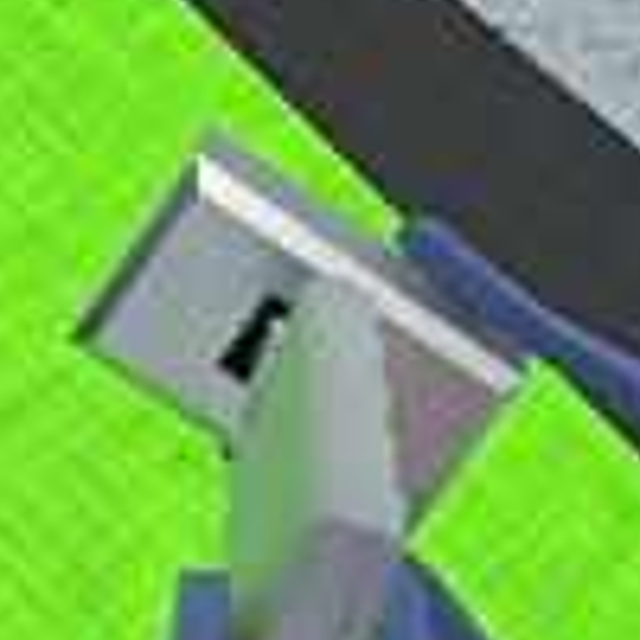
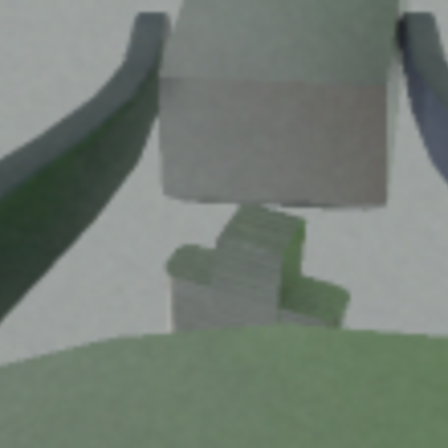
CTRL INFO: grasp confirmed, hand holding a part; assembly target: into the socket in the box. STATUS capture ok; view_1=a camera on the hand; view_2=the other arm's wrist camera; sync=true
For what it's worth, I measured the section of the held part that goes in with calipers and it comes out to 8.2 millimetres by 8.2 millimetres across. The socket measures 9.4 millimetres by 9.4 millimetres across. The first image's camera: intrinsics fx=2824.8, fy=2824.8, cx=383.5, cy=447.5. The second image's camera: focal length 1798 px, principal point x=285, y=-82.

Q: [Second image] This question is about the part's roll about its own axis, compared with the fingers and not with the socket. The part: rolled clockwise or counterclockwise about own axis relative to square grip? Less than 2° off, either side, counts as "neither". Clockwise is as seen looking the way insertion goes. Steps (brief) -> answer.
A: Across its tip, its midline runs from x=230, y=218 to x=293, y=236
Square in the fingers, that would run from x=237, y=212 to x=286, y=242
So it's rolled about 22° clockwise
Answer: Clockwise
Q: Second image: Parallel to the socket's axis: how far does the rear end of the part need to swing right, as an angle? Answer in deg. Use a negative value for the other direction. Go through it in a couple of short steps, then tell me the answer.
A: Tip at x=261, y=227
10 mm back along its center line: x=255, y=297
If it were straight, that would be at x=264, y=297
The difference has a component of 8.4 px left
At about 8.46 px/mm, that's 8.4 / 8.46 = 1.0 mm
Its rear end leans asin(1.0 / 10) = 6° that way, so its tip points right
Answer: 6
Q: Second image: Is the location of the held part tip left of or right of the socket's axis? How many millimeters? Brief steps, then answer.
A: Tip at x=261, y=227, socket at x=295, y=109
Gap along the axis ≈ 15.9 mm
Pushed straight in, it lands at x=257, y=109
Its miss has a component of 38.0 px left
Scale that way ≈ 8.92 px/mm
Offset = 38.0 / 8.92 = 4.3 mm
Answer: Left, 4.3 mm
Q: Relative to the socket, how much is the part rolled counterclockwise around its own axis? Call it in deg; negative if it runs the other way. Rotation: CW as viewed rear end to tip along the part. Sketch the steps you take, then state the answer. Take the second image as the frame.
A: Across its tip, its midline runs from x=230, y=218 to x=293, y=236
Matched to the socket, that would run from x=228, y=222 to x=295, y=231
So it's rolled about 13° counterclockwise
Answer: 13
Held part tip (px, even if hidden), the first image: x=300, y=374
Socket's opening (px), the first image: x=281, y=355
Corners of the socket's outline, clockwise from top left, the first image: x=269, y=290, x=349, y=344, x=294, y=418, x=214, y=365
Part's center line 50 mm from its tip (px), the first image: x=302, y=531
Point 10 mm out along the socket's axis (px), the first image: x=275, y=388
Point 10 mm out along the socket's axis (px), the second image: x=297, y=184
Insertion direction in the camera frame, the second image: [-0.02, -0.91, -0.42]
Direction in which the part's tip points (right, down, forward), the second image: [0.08, -0.90, -0.43]
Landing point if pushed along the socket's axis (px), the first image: x=309, y=322
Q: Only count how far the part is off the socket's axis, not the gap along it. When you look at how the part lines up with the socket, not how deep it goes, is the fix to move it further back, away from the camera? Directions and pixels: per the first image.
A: Yes
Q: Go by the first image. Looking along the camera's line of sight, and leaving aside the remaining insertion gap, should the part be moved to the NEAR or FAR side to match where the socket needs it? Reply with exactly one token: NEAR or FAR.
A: FAR
